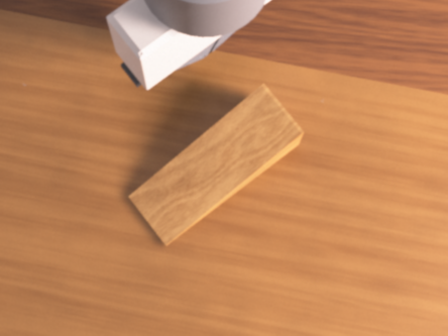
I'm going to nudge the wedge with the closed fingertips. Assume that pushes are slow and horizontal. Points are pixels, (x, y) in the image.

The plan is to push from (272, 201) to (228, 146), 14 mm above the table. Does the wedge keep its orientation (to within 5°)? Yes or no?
Yes
